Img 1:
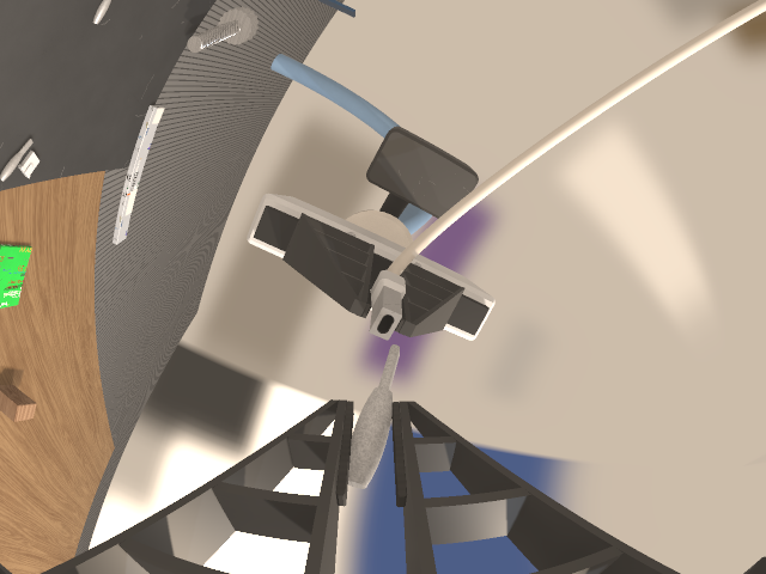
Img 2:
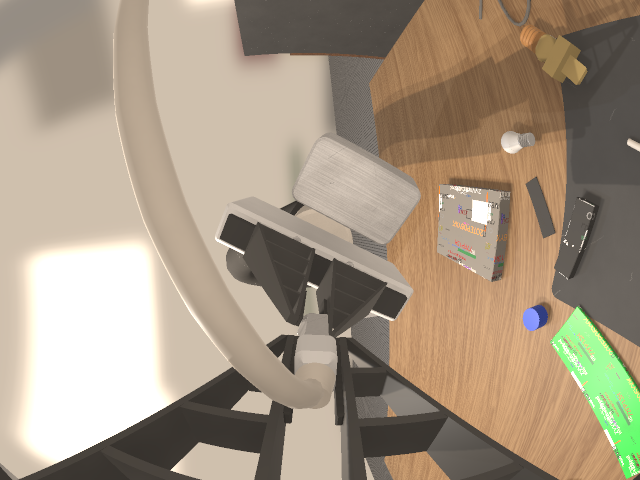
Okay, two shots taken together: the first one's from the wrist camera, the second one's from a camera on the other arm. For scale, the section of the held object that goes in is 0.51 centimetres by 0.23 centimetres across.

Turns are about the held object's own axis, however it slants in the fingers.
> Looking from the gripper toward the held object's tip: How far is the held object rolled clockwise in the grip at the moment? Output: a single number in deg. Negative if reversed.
-3
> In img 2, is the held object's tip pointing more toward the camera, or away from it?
toward
